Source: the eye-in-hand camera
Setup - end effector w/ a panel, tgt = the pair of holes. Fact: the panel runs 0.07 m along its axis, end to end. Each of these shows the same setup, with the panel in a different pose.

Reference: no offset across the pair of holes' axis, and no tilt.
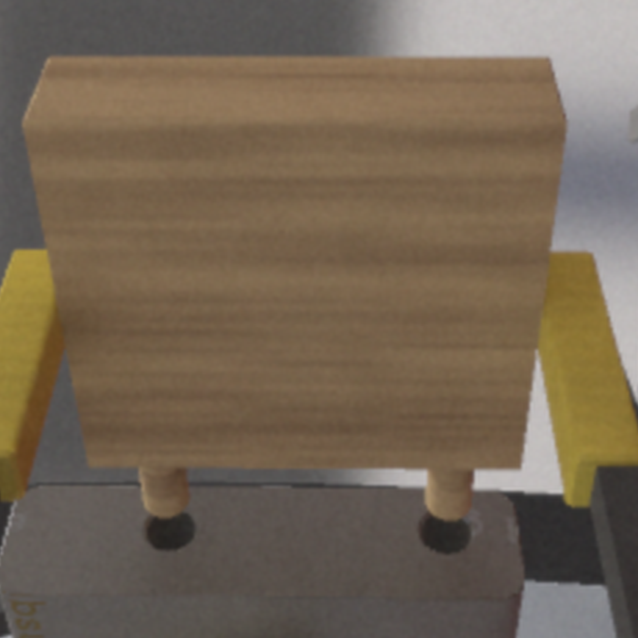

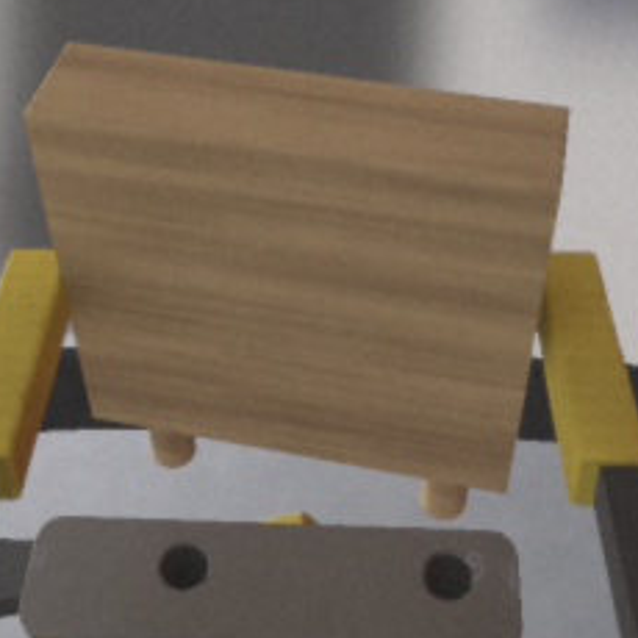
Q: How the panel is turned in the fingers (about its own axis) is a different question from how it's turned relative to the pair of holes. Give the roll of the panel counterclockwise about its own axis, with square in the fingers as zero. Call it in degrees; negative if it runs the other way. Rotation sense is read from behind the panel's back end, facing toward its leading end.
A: -11.4

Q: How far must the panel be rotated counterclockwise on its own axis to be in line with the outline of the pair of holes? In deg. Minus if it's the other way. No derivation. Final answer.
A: 9.2

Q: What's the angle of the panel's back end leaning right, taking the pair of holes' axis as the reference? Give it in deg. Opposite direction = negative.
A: 2.1

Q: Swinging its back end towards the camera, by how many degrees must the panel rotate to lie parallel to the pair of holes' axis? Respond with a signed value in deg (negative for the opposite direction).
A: 3.2

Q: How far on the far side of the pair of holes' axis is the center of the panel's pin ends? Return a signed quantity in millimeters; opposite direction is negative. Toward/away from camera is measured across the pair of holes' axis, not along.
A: 7.0

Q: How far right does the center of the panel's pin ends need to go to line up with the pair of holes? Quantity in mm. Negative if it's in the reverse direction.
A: 0.1

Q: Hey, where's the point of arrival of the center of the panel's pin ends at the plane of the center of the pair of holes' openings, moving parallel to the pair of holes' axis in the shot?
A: (311, 527)

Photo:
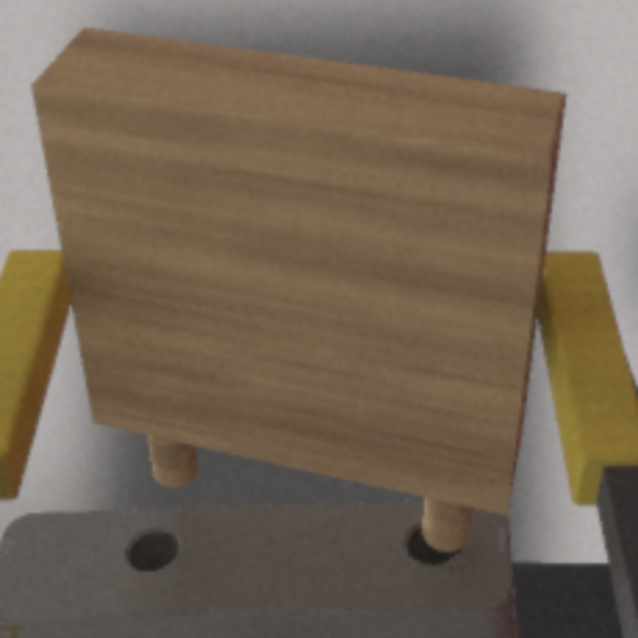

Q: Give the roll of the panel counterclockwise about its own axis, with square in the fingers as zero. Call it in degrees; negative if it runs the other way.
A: -14.9

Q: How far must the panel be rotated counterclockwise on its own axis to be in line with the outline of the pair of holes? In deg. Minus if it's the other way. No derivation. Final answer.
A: 11.6

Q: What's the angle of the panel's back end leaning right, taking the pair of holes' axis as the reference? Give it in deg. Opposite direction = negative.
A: 6.0

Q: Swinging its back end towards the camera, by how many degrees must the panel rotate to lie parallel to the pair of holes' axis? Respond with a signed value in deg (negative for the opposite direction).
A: -6.3

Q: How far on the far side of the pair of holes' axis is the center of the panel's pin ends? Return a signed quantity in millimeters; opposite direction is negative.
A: 3.9

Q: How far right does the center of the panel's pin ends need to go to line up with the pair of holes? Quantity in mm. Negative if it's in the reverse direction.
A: -3.5

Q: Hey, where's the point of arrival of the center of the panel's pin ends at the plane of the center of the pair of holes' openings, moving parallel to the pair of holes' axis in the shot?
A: (310, 519)

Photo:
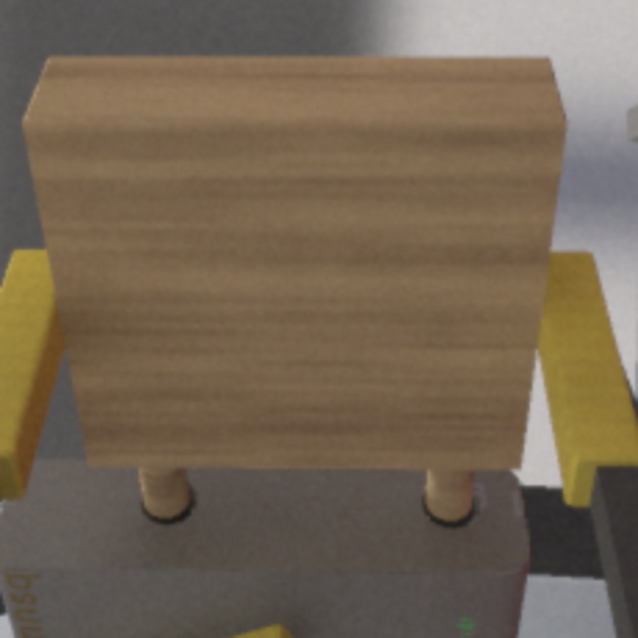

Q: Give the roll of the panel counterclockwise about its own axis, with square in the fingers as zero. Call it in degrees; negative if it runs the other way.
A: 0.0

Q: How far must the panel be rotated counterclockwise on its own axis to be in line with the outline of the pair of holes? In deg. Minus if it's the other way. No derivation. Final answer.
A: 0.0

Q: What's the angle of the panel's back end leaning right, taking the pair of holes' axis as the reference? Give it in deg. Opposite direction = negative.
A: -0.3

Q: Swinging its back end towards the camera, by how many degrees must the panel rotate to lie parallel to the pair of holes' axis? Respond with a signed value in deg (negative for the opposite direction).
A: 0.0

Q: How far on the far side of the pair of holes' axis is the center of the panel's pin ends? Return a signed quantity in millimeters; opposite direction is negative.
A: -0.1

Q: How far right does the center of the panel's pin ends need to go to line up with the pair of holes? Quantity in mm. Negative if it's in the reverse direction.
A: 0.3

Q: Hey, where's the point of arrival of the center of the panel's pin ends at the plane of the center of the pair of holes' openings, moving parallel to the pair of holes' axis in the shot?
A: (307, 503)

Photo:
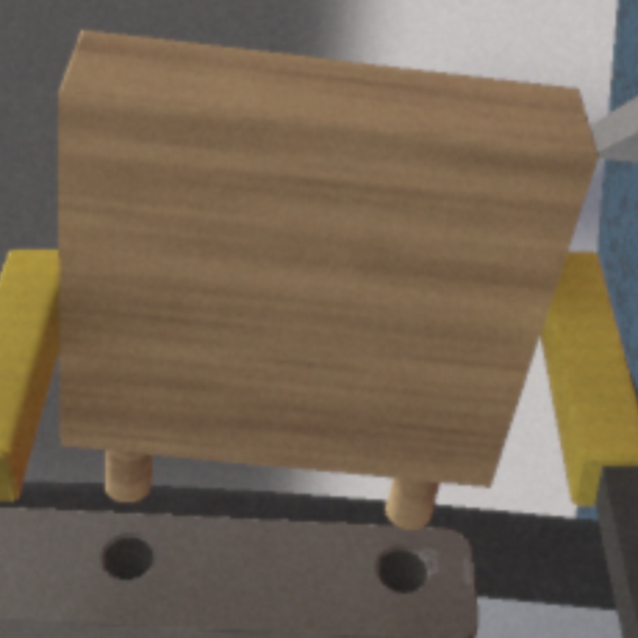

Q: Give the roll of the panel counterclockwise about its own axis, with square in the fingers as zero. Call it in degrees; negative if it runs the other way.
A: 0.0

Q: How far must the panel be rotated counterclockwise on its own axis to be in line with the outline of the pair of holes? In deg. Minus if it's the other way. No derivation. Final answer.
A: 0.0

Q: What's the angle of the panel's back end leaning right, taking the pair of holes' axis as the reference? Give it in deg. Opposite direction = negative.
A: 4.4

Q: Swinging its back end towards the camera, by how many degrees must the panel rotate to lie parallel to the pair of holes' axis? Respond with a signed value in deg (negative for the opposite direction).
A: -0.2

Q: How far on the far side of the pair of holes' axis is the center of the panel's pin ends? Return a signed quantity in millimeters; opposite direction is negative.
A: 2.7

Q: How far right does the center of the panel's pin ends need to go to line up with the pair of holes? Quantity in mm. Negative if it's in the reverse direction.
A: -0.1

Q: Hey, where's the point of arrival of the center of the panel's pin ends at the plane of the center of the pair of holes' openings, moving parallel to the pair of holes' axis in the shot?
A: (267, 546)

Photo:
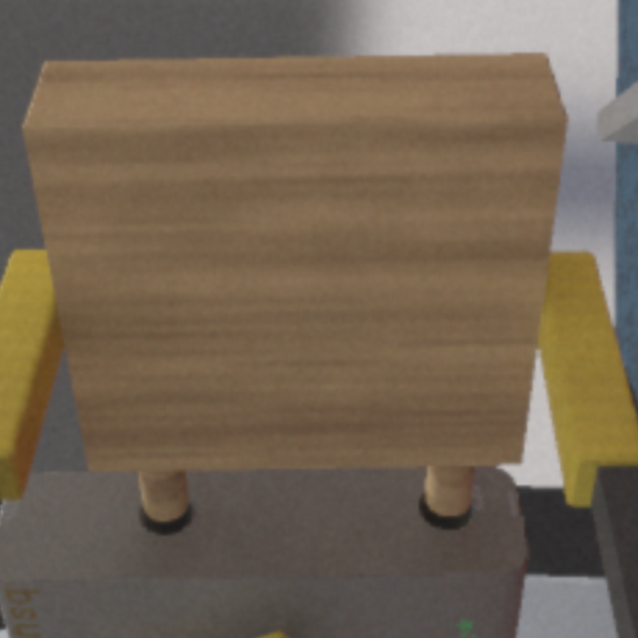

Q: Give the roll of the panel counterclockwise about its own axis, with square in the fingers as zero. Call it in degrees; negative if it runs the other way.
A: 1.8

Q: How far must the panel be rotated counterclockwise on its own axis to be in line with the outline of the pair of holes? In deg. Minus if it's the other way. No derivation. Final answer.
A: 0.0

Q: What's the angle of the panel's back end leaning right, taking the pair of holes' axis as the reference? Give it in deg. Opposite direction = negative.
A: 0.0

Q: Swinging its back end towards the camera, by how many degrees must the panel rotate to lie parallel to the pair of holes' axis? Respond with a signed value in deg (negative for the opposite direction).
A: -0.3

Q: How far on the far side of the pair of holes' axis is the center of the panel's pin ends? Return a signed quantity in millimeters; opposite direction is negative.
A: 0.0

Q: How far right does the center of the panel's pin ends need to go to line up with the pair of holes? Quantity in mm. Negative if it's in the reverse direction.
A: -0.1

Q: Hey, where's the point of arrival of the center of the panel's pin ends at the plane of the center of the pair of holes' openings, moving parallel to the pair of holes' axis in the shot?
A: (307, 509)
